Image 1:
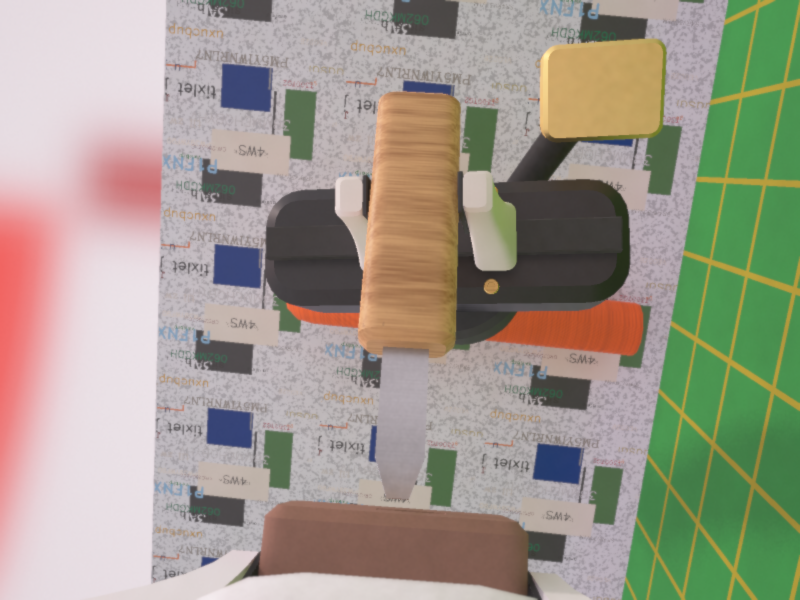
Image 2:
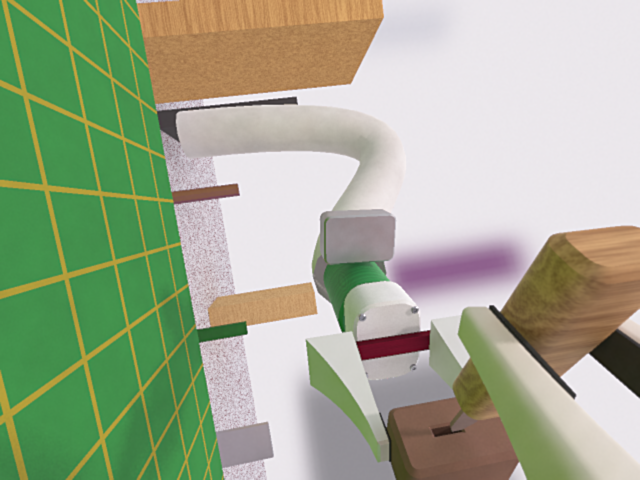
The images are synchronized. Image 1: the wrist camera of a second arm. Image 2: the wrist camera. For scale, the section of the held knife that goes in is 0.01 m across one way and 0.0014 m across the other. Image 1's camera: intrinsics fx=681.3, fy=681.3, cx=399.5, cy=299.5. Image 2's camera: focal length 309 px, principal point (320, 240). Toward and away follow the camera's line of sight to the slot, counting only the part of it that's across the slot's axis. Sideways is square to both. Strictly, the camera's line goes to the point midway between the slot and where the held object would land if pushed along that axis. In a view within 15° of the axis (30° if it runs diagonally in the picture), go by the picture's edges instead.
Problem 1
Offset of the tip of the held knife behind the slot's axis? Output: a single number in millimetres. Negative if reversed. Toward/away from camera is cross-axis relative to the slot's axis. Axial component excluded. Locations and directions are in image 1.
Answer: 1.7

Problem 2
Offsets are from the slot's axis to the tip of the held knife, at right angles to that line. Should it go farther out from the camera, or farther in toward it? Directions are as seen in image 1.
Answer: Farther in toward the camera, 1.7 mm.

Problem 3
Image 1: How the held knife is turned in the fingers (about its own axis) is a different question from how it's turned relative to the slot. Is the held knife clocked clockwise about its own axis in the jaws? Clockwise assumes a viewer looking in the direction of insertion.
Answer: no

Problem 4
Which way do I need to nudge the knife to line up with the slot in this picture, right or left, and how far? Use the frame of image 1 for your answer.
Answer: Right, 2.8 mm

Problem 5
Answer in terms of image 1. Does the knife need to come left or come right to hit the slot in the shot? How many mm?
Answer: Right, 2.8 mm

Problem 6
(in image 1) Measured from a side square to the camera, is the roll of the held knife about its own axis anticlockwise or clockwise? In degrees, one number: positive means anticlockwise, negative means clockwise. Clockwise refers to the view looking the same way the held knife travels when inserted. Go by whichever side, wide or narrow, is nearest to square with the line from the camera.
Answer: 0

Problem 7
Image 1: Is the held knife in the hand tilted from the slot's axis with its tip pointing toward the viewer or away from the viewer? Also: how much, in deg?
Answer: 11° toward

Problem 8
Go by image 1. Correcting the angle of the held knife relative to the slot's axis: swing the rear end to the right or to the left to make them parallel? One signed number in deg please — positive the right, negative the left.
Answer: 1
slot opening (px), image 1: (411, 511)
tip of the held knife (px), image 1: (397, 498)
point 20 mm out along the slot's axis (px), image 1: (417, 407)
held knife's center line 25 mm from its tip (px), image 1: (404, 378)
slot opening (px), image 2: (447, 429)
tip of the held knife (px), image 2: (456, 429)
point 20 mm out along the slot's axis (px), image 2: (456, 400)
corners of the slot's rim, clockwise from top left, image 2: (431, 427), (458, 422), (462, 430), (435, 436)
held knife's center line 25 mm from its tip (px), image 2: (478, 405)
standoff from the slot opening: 2.1 mm
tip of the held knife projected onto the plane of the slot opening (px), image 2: (455, 432)
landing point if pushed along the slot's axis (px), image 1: (396, 509)

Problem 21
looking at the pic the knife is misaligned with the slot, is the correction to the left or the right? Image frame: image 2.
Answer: to the left
